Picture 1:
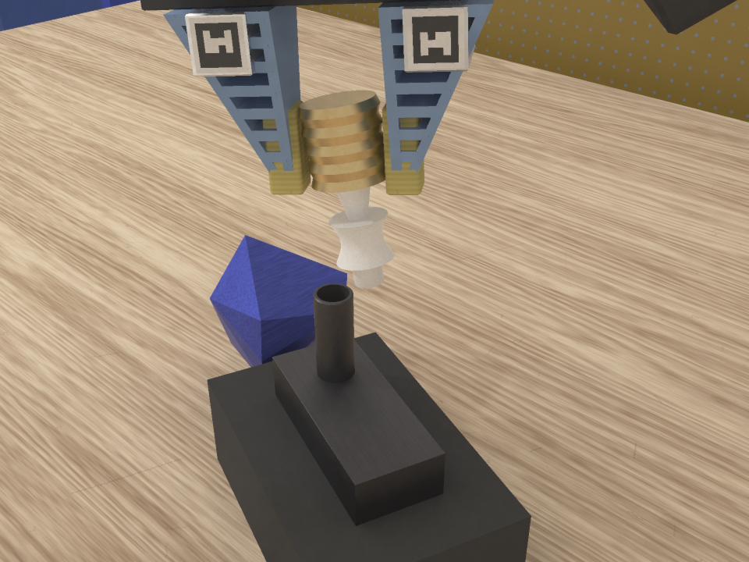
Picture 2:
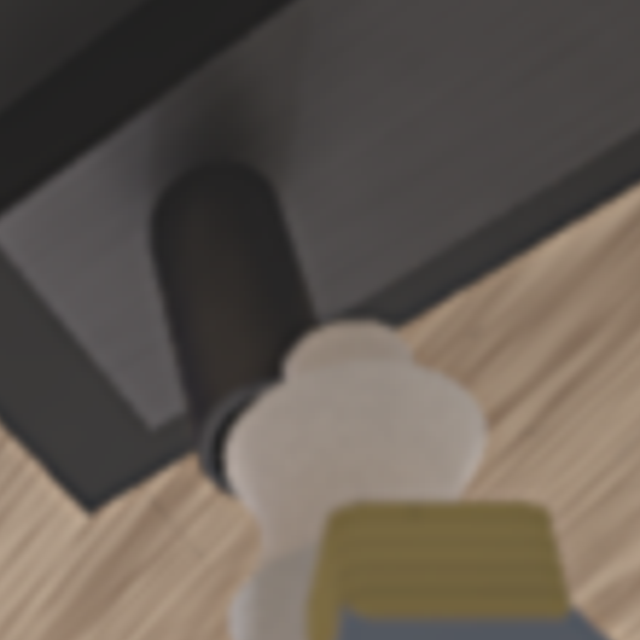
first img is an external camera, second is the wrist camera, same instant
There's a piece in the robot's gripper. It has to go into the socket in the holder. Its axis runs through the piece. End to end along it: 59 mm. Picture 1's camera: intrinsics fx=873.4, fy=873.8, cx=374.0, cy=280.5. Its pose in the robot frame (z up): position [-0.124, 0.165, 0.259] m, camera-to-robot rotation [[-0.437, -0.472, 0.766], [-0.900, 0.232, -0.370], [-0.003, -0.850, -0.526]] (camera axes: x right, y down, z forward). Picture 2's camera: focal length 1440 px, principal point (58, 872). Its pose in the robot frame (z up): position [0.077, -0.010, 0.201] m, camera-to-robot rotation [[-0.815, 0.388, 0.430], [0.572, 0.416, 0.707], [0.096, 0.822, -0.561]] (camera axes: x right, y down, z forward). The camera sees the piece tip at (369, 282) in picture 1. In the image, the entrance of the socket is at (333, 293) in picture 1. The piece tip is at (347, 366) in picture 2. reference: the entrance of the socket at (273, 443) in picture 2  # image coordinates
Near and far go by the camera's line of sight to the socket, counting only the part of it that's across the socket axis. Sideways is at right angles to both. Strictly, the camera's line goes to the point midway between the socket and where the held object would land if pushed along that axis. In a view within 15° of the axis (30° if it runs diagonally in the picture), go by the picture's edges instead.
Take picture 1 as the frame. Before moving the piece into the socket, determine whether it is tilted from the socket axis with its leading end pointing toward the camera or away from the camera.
Toward
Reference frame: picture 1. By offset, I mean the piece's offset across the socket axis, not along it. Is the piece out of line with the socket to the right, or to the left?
right
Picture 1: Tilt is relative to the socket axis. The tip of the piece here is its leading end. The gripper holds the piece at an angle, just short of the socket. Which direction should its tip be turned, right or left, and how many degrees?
Left, 9 degrees
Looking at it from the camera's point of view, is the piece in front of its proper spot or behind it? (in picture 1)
front
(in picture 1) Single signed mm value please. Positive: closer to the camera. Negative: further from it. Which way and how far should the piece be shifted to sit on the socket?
-5.2
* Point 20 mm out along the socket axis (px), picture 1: (331, 239)
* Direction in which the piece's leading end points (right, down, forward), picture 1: [0.16, 0.91, 0.38]
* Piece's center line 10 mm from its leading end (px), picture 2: (355, 472)
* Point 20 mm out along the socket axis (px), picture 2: (320, 612)
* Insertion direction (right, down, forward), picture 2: [-0.10, -0.82, 0.56]
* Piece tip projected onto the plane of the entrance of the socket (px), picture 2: (329, 310)
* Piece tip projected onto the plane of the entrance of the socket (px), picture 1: (369, 300)
